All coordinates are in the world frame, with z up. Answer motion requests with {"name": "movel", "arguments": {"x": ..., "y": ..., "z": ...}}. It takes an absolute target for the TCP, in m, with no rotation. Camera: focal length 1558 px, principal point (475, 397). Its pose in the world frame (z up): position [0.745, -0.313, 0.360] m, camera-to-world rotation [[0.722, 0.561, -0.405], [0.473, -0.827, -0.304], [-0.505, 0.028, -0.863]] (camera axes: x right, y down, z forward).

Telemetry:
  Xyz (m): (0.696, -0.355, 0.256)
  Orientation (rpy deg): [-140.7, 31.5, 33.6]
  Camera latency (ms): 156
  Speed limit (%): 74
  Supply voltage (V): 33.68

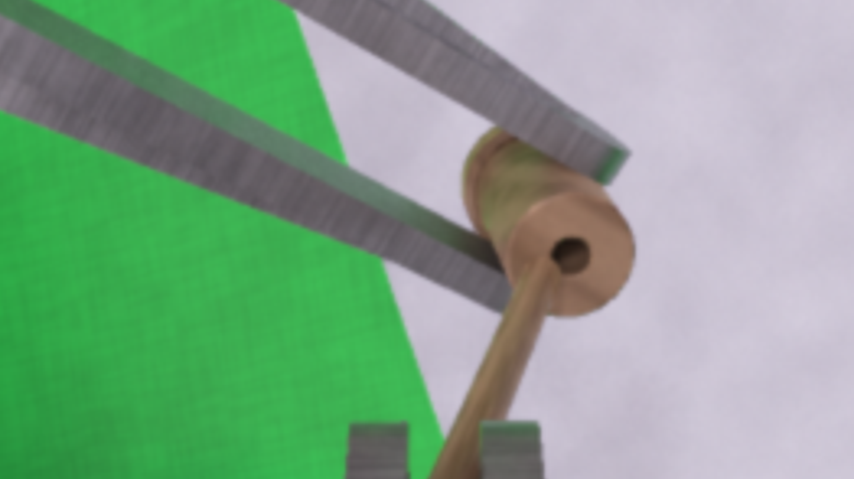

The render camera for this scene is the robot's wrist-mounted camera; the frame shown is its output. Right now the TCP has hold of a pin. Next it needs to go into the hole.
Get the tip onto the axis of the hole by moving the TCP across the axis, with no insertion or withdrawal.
{"name": "movel", "arguments": {"x": 0.698, "y": -0.352, "z": 0.254}}
